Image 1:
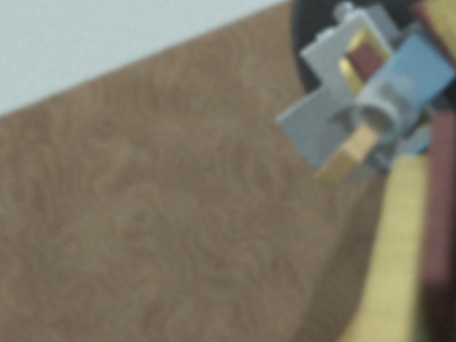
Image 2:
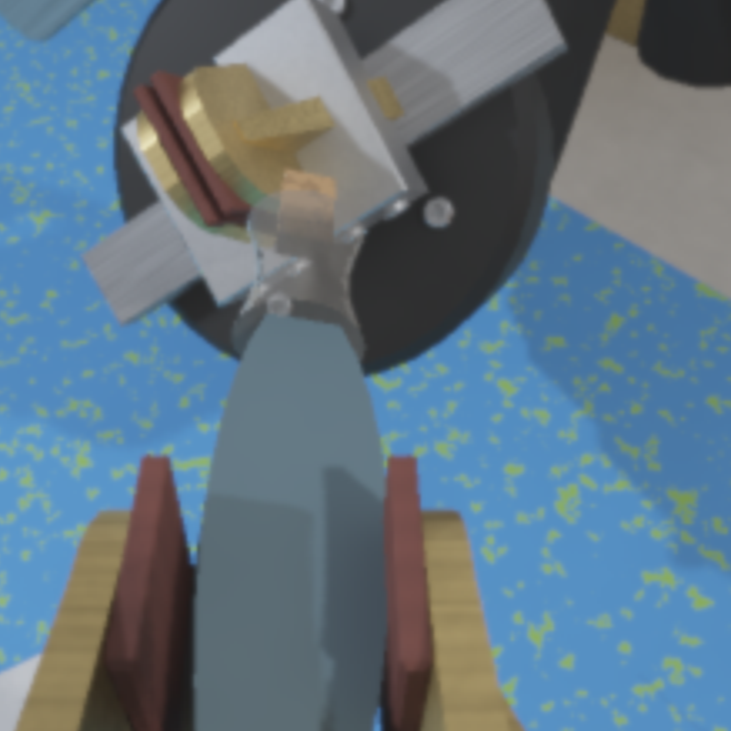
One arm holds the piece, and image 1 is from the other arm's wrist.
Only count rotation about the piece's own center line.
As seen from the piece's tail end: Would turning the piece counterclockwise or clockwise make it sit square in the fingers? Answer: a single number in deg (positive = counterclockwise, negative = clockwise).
12
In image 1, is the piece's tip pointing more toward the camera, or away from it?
toward
